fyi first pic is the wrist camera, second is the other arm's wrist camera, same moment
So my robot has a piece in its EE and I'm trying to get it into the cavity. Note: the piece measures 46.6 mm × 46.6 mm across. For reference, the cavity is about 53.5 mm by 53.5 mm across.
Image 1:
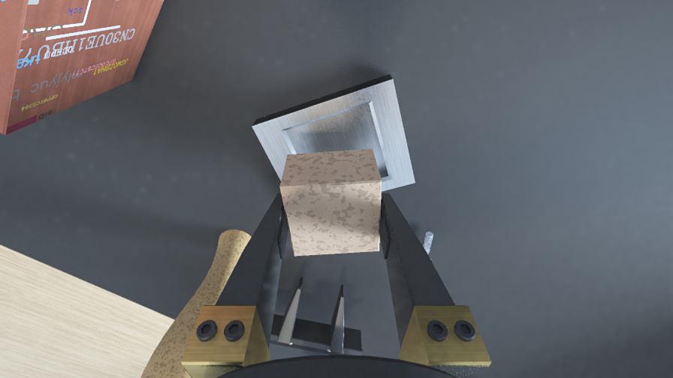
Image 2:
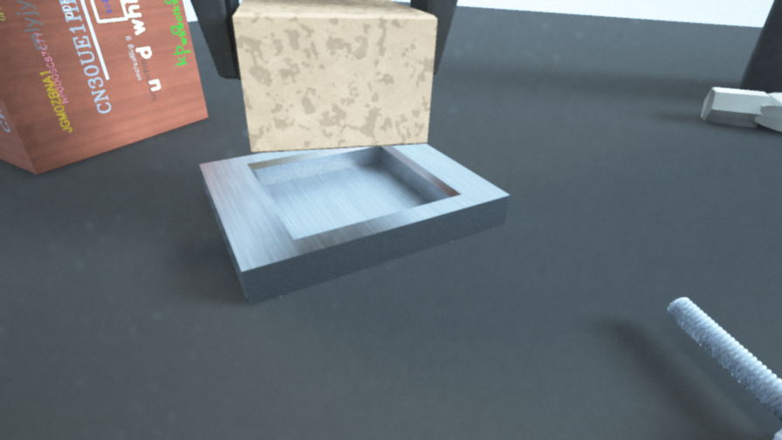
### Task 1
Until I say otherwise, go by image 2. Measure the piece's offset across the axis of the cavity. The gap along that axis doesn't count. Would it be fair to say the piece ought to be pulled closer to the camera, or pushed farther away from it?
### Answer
pushed

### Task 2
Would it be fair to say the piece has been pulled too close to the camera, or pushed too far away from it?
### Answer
pulled

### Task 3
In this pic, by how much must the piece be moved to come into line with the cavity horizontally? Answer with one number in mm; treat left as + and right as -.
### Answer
-4.0 mm

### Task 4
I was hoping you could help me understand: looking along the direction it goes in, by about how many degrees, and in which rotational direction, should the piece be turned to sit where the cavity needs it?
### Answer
15° counterclockwise

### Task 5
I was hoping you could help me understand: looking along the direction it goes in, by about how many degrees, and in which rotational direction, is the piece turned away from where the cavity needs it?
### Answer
15° clockwise

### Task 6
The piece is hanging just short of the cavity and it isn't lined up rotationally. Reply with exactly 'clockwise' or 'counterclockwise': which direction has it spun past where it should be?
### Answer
clockwise

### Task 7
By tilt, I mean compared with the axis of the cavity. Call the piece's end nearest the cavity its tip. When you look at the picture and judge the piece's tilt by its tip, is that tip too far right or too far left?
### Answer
The tip is too far left.

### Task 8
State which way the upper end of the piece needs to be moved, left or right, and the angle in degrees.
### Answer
Left, 2 degrees

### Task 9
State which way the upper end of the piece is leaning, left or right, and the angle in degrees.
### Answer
Right, 2 degrees

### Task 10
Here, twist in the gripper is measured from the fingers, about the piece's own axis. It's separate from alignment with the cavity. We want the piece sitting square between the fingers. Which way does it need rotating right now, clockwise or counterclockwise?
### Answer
It needs rotating clockwise, by 4°.

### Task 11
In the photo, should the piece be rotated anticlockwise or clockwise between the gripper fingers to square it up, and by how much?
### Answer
It should be rotated 4° clockwise between the fingers.

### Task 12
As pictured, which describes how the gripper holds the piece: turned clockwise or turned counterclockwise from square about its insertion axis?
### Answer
It's held turned counterclockwise from square.
